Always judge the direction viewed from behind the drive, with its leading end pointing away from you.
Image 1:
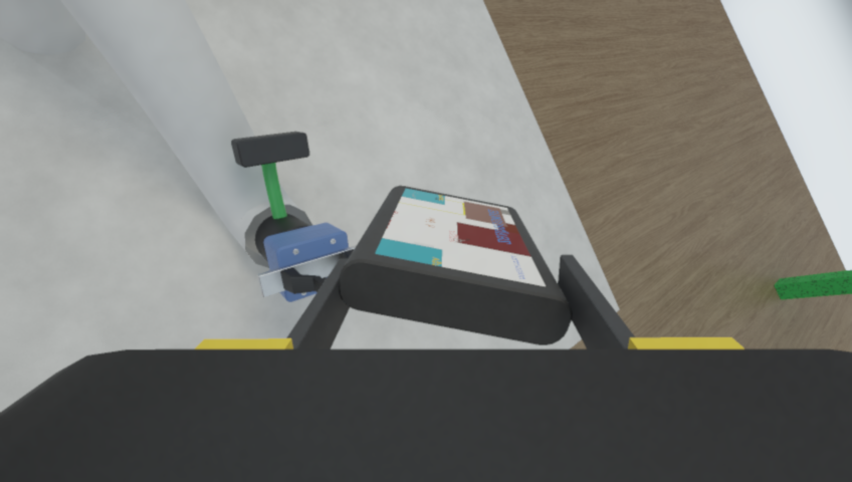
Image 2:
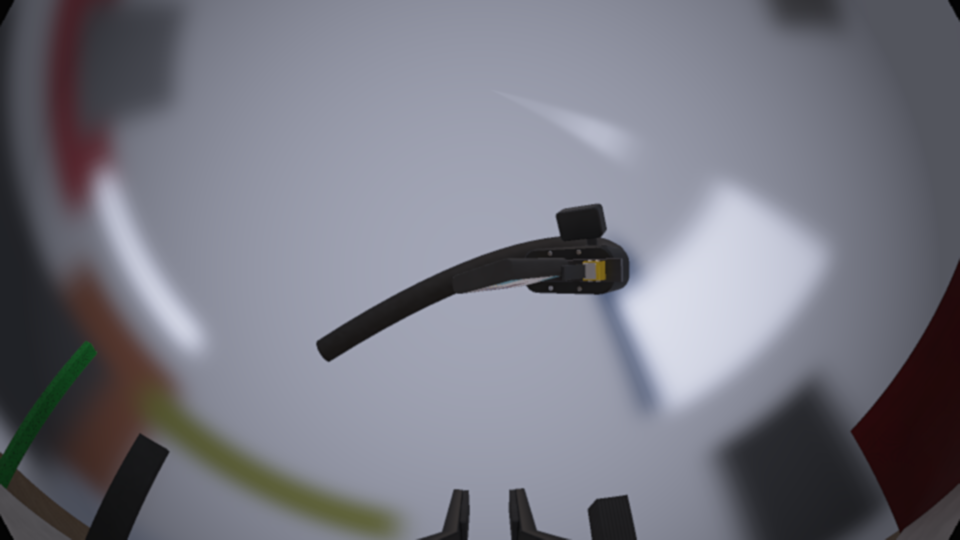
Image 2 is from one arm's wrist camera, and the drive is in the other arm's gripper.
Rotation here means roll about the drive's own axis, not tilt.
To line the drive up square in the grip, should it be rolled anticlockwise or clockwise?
anticlockwise
